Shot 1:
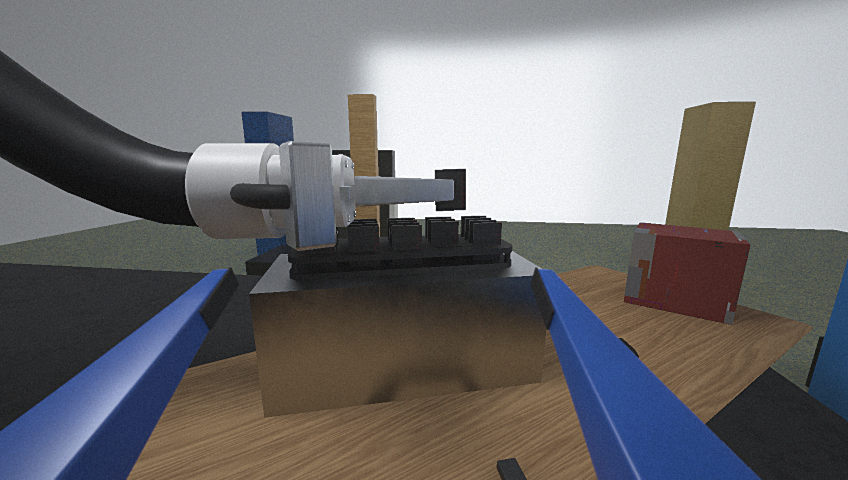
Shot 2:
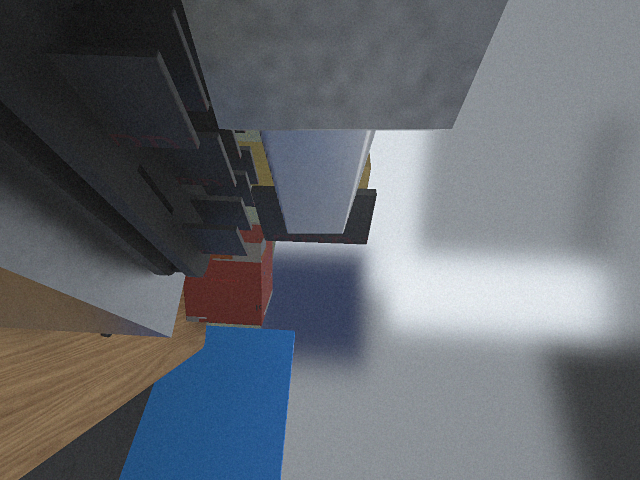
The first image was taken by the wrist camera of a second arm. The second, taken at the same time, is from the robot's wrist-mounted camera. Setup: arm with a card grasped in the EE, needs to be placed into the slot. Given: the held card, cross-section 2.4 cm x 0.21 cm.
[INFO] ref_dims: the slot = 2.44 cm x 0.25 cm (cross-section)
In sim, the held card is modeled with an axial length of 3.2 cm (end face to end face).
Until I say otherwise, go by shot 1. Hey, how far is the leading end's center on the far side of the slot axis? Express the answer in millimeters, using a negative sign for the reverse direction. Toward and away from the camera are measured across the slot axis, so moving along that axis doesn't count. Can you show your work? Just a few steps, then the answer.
Shot 1: leading end at (450, 210), slot at (447, 247)
Shot 2: leading end at (258, 215), slot at (157, 191)
Let g be the gap along the axis, d the offset away from shot 1's camera, and s the offset to the right in shot 1
s ≈ 1.7 mm
In shot 1 it looks 28.5 mm out along the axis: 0.97 g + 0.25 d = 28.5
In shot 2 it looks 5.4 mm across the axis (down is positive): -0.69 d + 0.73 s = 5.4
Solving: g = 30.9 mm, d = -6.0 mm
Final answer: -6.0
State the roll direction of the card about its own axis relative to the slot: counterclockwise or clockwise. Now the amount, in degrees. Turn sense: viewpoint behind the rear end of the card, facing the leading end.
7° clockwise
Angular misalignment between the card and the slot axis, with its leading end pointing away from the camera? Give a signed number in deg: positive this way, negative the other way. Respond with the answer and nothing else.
+1
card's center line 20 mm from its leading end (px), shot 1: (450, 184)
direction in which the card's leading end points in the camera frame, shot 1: [0.03, 0.97, 0.24]
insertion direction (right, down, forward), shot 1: [0.00, 0.97, 0.23]
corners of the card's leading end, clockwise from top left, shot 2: (251, 185), (265, 235), (264, 240), (250, 191)
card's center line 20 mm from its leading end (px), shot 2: (328, 218)
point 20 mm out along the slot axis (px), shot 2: (224, 195)
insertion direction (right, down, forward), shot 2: [-1.00, -0.05, 0.03]
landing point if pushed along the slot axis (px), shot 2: (152, 210)
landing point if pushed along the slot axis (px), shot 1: (449, 249)
